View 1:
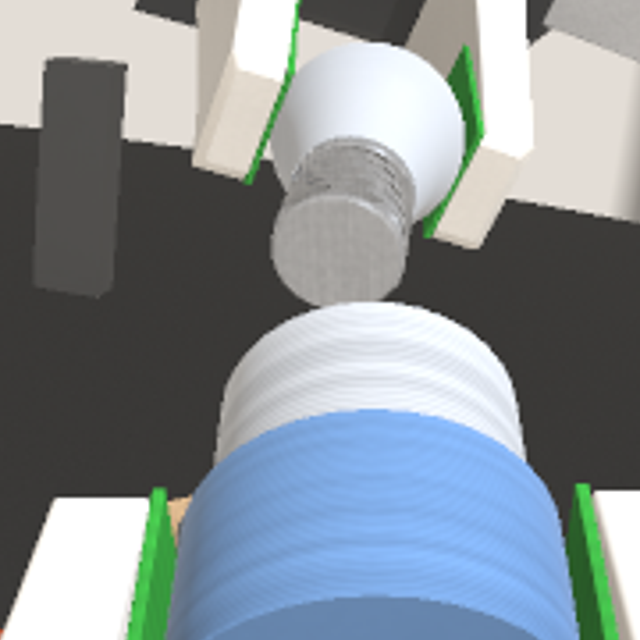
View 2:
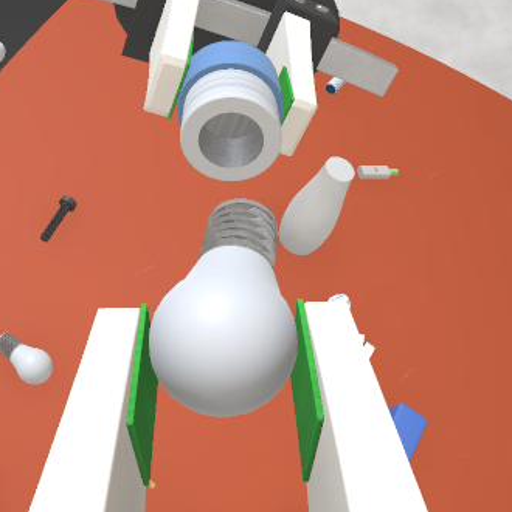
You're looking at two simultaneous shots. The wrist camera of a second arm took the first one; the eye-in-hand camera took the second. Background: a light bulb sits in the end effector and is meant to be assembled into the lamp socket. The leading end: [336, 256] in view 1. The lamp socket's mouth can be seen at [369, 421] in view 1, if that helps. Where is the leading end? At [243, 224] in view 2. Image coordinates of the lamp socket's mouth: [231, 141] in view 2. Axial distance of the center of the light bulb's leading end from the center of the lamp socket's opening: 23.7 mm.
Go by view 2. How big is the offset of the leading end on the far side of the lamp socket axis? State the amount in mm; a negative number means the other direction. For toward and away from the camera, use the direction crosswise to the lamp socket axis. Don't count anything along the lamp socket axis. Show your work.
View 2: leading end at [243, 224], lamp socket at [231, 141]
View 1: leading end at [336, 256], lamp socket at [369, 421]
Let g be the gap along the axis, d the offset away from view 2's camera, and s the offset to the right in view 2
s ≈ 1.8 mm
In view 2 it looks 14.0 mm out along the axis: 0.52 g + 0.86 d - 0.01 s = 14.0
In view 1 it looks 14.2 mm out along the axis: 0.64 g - 0.71 d + 0.29 s = 14.2
Solving: g = 23.6 mm, d = 2.0 mm
Answer: 2.0
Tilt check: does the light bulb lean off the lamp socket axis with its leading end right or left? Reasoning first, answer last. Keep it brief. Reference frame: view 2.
Leading end at [243, 224]
30 mm back along its center line: [217, 373]
If it were straight, that would be at [246, 375]
The difference has a component of 28.8 px left
At about 7.74 px/mm, that's 28.8 / 7.74 = 3.7 mm
Its tail end leans asin(3.7 / 30) = 7° that way, so its leading end points right
Answer: Right
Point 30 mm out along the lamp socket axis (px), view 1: [365, 207]
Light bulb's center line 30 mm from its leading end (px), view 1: [372, 119]
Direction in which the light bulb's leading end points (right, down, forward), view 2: [0.19, -0.71, 0.68]
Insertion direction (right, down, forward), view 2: [0.06, -0.72, 0.69]
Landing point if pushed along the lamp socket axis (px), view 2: [240, 149]
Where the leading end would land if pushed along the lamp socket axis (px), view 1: [333, 435]
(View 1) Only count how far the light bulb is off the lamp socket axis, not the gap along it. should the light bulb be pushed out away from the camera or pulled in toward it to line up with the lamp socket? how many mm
pulled in toward the camera, 1.3 mm
